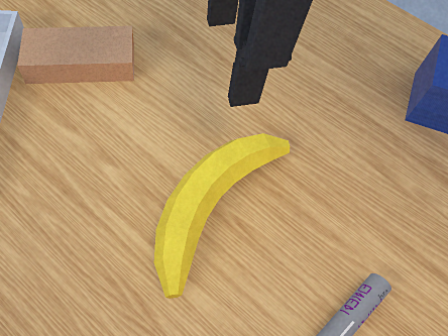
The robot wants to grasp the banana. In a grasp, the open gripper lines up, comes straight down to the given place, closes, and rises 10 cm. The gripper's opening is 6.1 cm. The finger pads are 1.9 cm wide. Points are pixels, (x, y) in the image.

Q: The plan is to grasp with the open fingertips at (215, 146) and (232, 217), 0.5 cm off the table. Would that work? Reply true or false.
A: true
